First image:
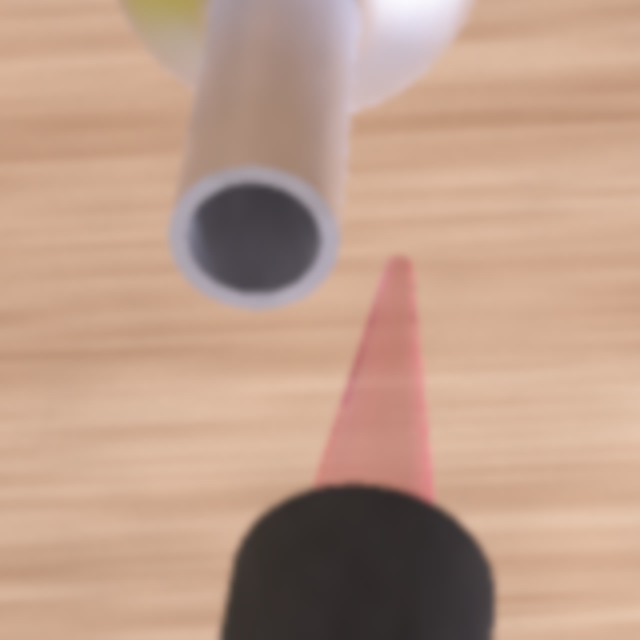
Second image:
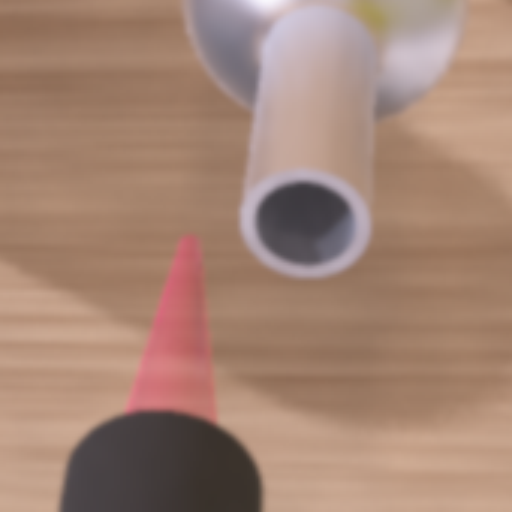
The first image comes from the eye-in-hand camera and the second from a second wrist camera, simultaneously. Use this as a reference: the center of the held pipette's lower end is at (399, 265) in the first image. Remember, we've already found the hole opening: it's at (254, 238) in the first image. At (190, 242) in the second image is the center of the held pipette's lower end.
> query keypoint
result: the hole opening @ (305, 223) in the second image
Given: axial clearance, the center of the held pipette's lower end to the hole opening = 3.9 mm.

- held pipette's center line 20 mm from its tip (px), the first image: (380, 433)
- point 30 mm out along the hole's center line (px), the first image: (218, 495)
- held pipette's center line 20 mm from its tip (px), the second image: (176, 370)
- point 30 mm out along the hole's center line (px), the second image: (288, 419)
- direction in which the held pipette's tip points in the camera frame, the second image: [0.07, -0.38, 0.92]
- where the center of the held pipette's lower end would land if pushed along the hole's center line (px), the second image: (194, 220)
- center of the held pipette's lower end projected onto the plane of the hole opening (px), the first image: (400, 235)
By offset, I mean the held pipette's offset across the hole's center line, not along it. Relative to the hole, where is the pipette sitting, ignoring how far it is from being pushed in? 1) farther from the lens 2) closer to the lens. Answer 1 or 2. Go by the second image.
1
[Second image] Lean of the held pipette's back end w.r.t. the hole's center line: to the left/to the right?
right
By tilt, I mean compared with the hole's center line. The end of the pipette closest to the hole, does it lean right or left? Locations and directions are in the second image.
It leans left.
